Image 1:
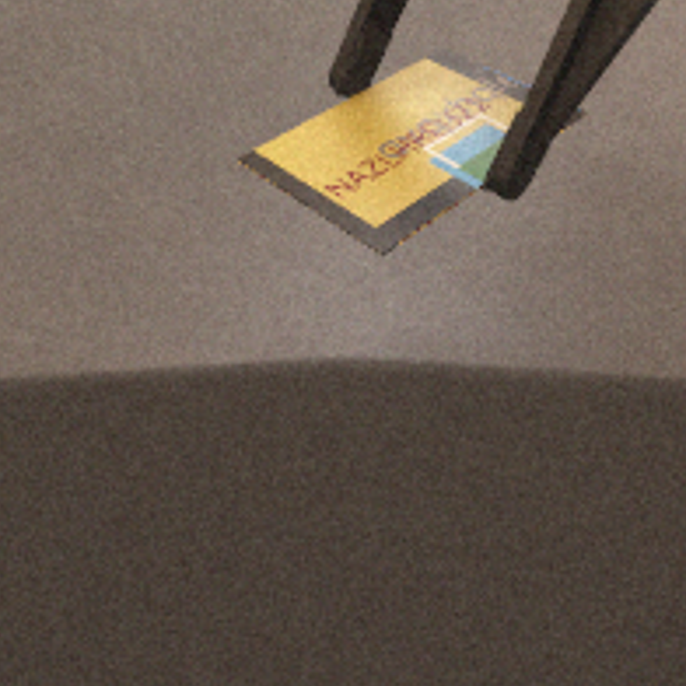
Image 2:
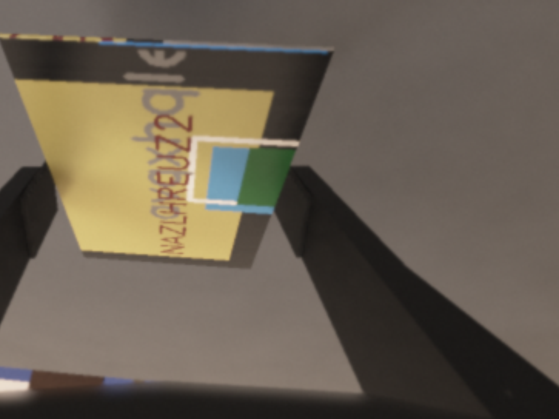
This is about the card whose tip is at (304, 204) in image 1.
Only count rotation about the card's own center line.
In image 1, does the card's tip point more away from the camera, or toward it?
toward
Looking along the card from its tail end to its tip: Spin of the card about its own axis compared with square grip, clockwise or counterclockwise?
clockwise
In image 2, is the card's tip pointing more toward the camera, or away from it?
away
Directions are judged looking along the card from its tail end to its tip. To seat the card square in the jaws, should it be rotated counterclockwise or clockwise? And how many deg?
counterclockwise, 5 degrees
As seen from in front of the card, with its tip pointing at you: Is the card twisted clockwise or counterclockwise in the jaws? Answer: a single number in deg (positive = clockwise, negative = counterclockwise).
-5
